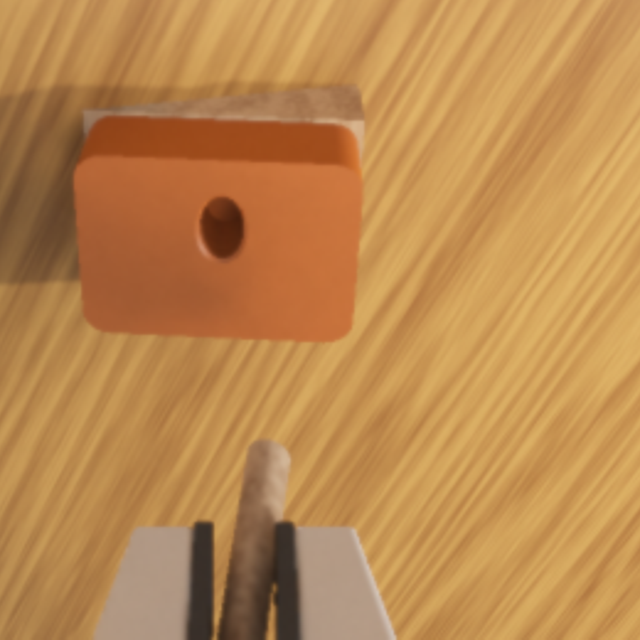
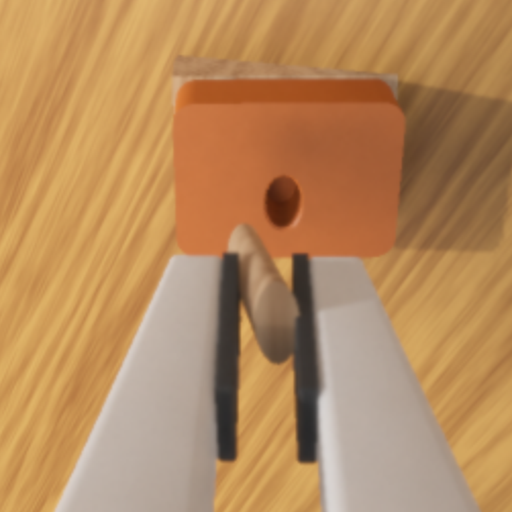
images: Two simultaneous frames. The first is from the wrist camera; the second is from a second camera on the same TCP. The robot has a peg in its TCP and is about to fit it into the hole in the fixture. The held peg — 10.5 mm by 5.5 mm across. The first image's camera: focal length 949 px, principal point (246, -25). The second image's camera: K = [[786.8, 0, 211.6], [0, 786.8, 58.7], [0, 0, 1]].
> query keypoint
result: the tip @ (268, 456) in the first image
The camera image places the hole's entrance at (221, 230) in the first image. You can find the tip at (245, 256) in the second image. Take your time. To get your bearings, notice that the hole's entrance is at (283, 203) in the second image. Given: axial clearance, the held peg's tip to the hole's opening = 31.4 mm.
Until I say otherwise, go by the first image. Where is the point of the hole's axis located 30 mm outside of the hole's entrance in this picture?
(205, 384)
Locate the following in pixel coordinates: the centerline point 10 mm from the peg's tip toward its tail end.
(255, 542)
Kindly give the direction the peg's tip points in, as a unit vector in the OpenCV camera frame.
[0.17, -0.65, 0.74]
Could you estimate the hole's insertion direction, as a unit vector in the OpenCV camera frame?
[0.04, -0.40, 0.92]
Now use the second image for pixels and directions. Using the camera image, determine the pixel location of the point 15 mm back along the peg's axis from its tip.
(261, 290)
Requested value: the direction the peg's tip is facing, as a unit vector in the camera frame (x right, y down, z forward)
[-0.11, -0.07, 0.99]
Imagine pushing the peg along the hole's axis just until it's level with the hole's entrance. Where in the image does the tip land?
(241, 157)
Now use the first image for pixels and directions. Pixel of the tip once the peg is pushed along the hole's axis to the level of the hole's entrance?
(272, 285)
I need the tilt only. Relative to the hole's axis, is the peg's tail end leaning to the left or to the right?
left
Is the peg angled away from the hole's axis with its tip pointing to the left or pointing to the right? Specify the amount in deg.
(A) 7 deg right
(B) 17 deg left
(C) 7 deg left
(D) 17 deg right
A
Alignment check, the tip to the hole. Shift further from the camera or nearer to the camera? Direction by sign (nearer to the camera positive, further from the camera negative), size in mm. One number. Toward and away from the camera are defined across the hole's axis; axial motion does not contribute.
10
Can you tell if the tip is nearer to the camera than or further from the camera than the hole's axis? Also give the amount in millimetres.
10 mm further
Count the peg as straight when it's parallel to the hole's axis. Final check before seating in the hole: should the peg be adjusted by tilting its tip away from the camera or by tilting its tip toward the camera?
It should be adjusted by tilting its tip 18° away from the camera.
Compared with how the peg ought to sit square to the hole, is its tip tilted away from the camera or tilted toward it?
Toward it
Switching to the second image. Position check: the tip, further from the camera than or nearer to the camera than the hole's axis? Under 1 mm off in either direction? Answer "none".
nearer
